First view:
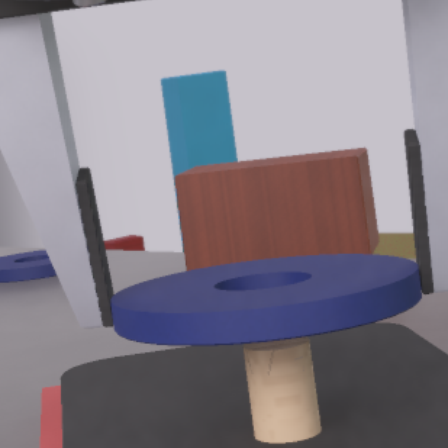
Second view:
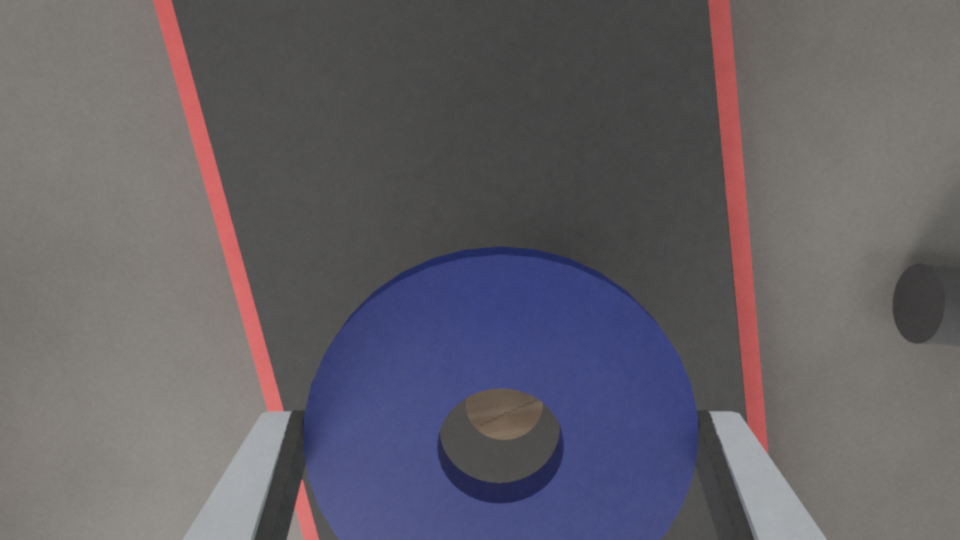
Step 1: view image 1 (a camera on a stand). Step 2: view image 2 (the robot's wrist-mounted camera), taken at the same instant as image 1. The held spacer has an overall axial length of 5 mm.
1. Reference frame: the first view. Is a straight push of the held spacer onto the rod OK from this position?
Yes. It's lined up and straight, so guide it straight on.
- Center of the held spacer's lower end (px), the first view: [266, 311]
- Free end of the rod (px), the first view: [276, 342]
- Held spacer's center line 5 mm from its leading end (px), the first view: [262, 281]
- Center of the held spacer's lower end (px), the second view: [499, 429]
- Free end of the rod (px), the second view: [504, 405]
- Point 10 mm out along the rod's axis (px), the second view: [506, 439]
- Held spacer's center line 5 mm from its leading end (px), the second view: [500, 447]
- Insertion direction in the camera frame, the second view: [0.01, -0.25, 0.97]
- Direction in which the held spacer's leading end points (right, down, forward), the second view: [0.00, -0.24, 0.97]
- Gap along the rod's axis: 6 mm
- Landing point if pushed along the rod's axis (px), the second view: [498, 410]
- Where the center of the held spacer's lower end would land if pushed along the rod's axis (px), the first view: [271, 344]
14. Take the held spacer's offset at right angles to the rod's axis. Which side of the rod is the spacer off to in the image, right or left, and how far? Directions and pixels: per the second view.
Left, 1 mm
